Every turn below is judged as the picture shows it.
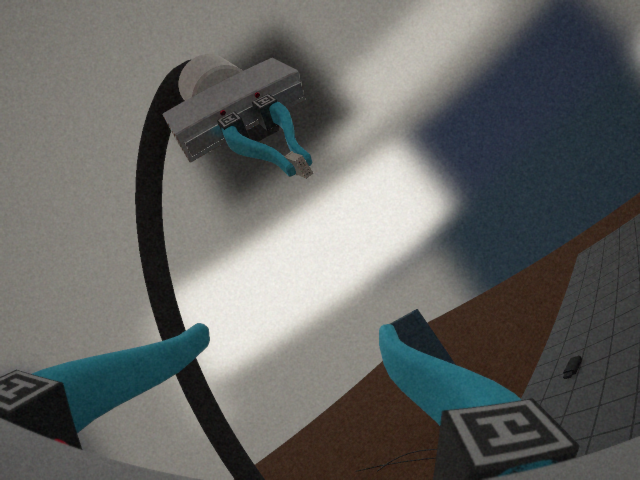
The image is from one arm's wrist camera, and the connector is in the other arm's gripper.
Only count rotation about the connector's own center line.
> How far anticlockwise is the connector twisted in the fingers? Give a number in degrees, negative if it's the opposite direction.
8
